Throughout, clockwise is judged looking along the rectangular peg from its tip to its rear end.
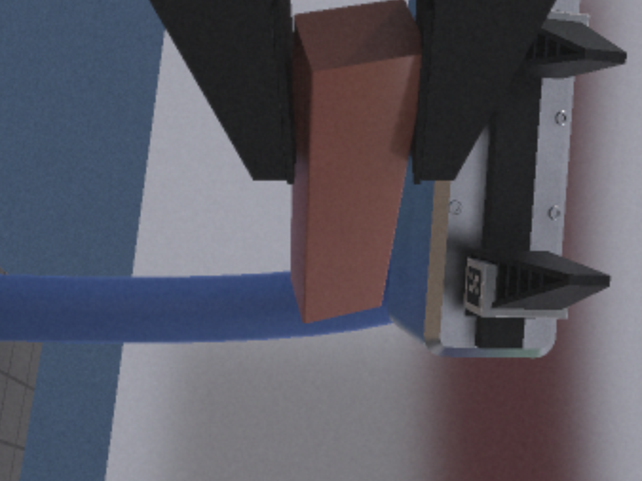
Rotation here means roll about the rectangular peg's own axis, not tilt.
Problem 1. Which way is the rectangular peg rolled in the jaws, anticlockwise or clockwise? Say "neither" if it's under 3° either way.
Clockwise
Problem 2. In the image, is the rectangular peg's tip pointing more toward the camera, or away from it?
Away
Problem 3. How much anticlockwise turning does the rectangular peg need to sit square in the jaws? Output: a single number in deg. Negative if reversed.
16
